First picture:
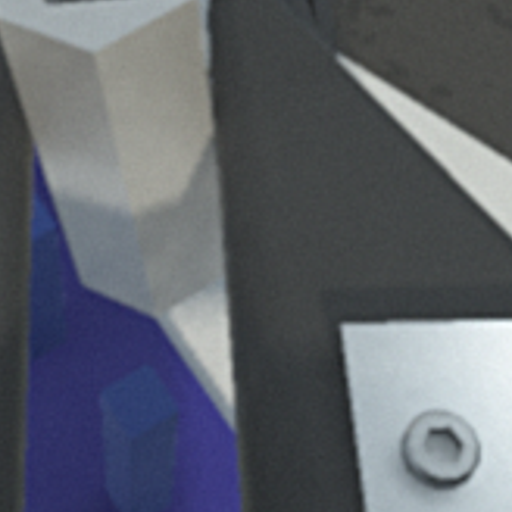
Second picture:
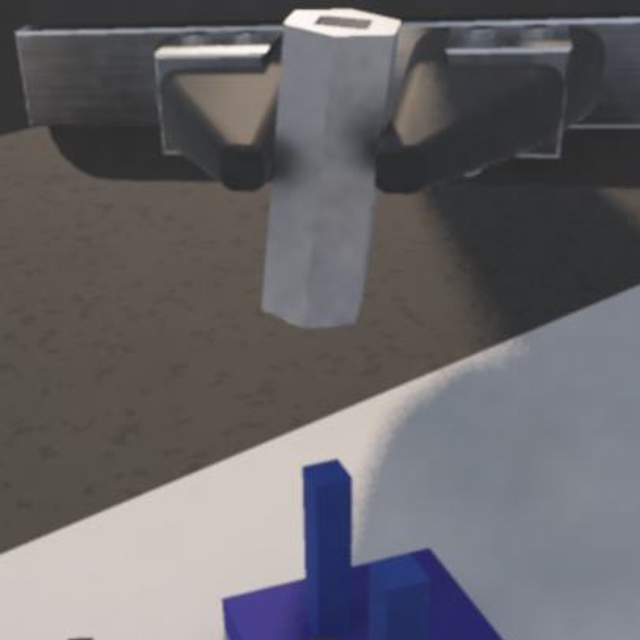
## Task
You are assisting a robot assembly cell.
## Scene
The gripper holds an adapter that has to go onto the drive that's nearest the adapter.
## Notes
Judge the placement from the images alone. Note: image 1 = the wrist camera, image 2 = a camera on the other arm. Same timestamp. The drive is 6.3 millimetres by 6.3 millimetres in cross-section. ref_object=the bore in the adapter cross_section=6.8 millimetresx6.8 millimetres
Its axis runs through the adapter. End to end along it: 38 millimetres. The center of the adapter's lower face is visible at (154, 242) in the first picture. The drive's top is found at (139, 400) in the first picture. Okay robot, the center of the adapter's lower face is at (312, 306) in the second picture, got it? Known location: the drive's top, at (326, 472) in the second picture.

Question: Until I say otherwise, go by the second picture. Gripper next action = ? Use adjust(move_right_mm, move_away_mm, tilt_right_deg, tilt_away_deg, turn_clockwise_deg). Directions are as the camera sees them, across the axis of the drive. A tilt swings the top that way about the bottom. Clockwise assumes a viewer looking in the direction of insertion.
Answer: adjust(1.8, 2.8, -7, 2, -31)
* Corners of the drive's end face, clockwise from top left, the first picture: (99, 391), (148, 363), (179, 409), (130, 440)
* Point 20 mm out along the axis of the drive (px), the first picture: (140, 321)
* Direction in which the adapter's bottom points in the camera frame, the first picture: [0.12, 0.59, 0.80]
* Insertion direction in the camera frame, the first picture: [0.00, 0.59, 0.81]
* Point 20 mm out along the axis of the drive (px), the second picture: (325, 360)
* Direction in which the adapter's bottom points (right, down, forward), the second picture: [-0.04, 0.83, 0.56]
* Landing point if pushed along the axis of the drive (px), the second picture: (315, 482)
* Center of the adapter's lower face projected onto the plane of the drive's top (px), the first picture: (151, 374)
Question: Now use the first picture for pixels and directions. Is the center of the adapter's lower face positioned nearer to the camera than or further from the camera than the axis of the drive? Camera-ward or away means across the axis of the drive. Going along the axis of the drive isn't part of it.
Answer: Further
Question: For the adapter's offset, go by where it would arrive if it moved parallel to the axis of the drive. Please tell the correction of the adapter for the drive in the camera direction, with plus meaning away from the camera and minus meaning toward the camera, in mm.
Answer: -3.1 mm
